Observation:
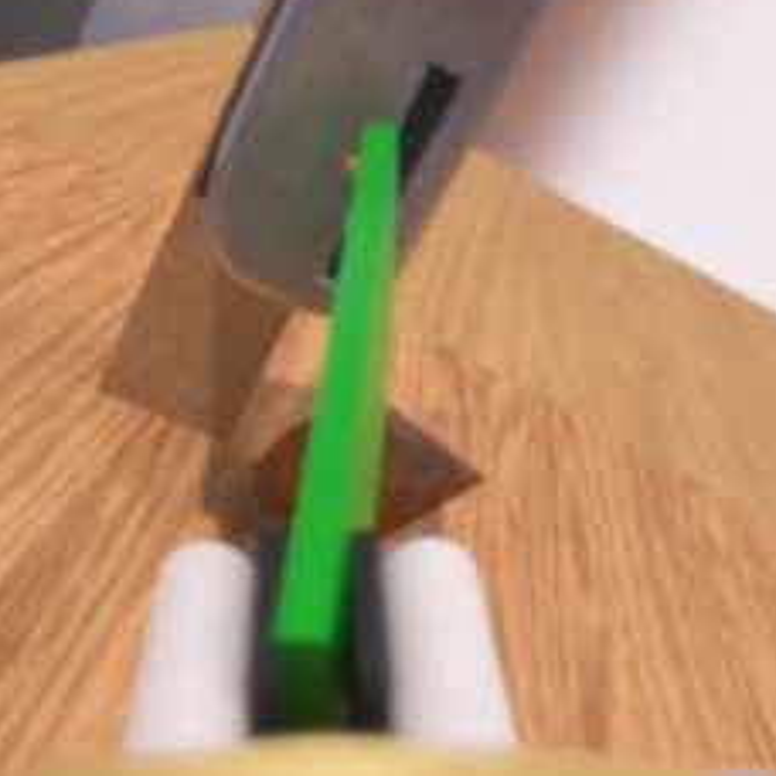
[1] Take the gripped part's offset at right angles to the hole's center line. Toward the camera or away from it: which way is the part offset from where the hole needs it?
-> Away
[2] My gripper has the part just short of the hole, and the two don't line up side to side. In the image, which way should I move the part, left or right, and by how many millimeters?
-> Right, 2.7 mm
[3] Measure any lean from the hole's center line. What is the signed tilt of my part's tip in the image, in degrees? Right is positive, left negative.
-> 10.1°
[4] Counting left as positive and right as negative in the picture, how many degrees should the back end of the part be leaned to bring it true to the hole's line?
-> -10.1°
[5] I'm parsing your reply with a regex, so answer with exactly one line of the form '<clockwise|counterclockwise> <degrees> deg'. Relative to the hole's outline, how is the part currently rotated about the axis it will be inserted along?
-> counterclockwise 26.6 deg
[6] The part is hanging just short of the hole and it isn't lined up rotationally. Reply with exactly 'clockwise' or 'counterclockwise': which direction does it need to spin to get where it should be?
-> clockwise
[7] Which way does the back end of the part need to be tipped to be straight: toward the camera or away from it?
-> The back end needs to be tipped toward the camera.
